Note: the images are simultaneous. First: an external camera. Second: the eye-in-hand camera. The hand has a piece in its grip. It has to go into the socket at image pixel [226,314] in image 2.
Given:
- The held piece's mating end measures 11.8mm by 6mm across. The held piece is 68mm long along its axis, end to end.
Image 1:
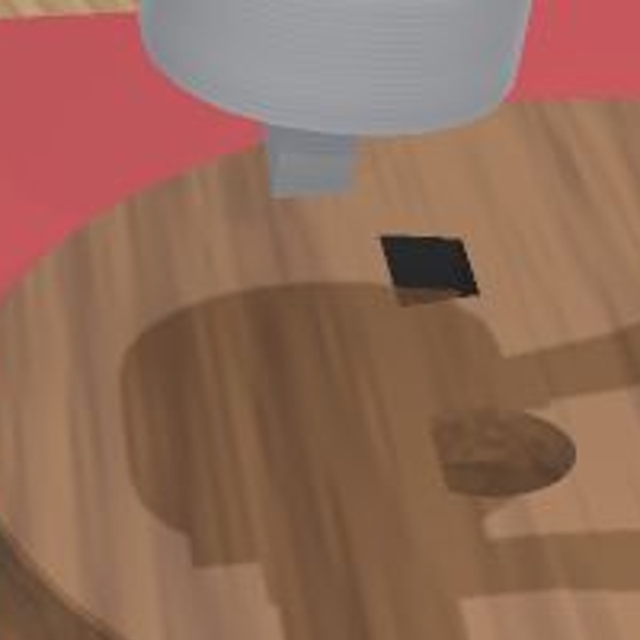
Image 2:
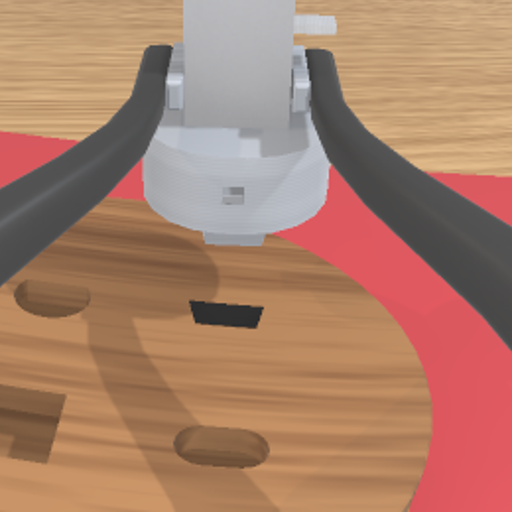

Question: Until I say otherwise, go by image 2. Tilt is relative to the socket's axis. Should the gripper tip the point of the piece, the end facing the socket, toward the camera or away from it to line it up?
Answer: Toward the camera
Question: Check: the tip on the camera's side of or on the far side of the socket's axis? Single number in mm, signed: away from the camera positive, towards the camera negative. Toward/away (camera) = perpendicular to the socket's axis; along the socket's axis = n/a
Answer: 10
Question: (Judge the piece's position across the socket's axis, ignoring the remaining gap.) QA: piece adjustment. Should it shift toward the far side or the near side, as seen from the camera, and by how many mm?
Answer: Near side, 10 mm
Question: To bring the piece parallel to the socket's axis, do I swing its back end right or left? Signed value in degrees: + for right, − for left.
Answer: 4
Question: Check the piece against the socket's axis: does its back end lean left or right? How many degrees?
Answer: 4 degrees left
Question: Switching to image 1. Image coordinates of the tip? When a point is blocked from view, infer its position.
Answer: (304, 162)
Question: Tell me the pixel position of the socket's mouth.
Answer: (429, 268)
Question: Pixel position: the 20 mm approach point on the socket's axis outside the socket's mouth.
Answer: (443, 23)
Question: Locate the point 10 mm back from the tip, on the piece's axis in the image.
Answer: (325, 42)
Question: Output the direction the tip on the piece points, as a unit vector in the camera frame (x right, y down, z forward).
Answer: [-0.08, 0.75, 0.66]
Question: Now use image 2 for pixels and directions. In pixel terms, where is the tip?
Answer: (233, 235)
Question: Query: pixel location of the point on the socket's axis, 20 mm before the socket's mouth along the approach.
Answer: (239, 205)
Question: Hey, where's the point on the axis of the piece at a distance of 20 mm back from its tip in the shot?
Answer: (236, 129)
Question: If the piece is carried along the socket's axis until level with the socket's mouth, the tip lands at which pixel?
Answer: (228, 281)
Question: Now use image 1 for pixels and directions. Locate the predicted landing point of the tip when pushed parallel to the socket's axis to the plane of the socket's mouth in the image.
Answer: (301, 273)
